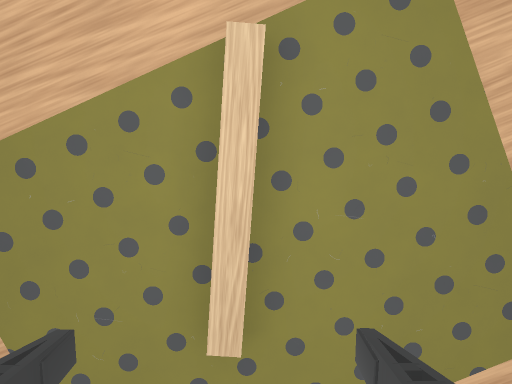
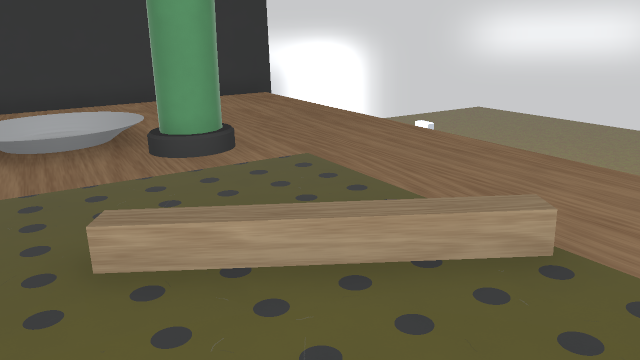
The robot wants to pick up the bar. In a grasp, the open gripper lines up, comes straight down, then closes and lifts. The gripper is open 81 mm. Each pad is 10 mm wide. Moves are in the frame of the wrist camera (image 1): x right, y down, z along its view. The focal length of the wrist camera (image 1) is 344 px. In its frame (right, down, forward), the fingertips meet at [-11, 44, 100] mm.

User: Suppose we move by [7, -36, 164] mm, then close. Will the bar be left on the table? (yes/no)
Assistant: no

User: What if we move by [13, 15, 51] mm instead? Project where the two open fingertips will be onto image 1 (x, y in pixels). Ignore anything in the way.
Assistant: [167, 327] and [351, 326]

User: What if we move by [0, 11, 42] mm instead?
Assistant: [129, 325] and [325, 324]

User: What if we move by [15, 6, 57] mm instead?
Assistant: [175, 302] and [352, 302]

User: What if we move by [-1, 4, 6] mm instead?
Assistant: [81, 352] and [345, 350]

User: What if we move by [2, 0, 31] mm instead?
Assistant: [124, 309] and [337, 308]

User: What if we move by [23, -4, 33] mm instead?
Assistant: [181, 297] and [391, 296]
